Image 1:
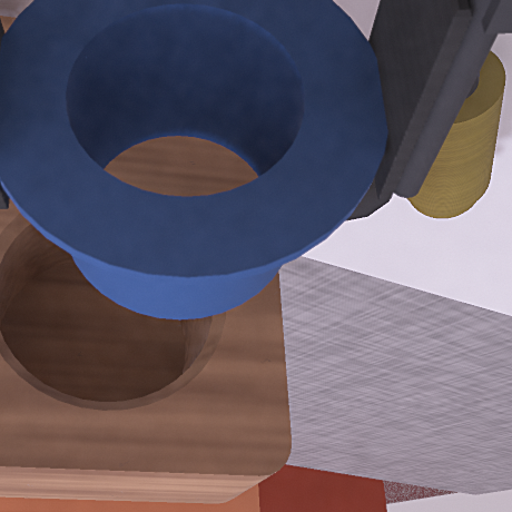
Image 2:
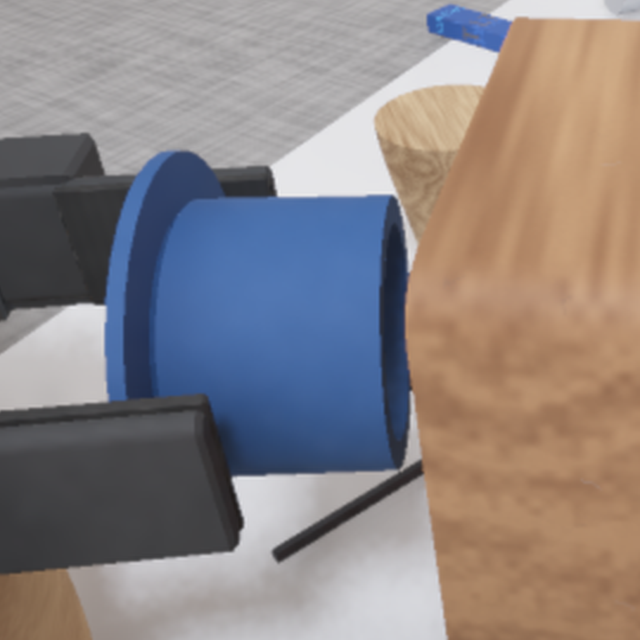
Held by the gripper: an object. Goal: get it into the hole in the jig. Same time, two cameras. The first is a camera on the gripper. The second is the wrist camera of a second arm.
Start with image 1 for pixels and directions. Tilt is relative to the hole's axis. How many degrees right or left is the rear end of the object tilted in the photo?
9° left.
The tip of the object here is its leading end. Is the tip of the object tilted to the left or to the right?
The tip is tilted to the right.
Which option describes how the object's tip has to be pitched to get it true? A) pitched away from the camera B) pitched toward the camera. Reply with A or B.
B
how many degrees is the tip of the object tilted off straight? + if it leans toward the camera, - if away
-4°
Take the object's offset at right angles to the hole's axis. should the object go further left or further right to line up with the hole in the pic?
further left
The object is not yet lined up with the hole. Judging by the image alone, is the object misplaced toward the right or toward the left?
Toward the right
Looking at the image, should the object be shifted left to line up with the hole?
Yes
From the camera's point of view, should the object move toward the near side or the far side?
Toward the near side.
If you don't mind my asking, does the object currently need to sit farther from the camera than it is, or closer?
closer
